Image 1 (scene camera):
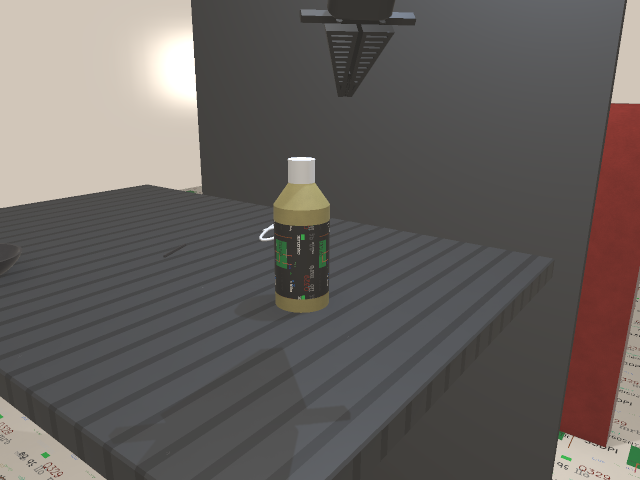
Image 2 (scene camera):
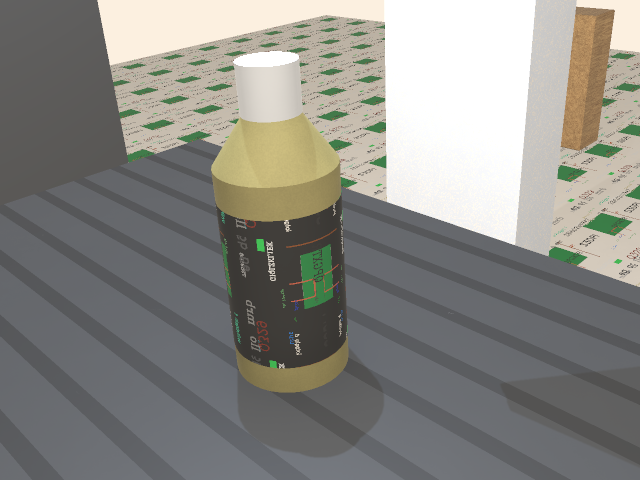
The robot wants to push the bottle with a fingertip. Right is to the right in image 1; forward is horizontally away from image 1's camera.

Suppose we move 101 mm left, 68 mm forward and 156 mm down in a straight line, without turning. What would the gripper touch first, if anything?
The bottle
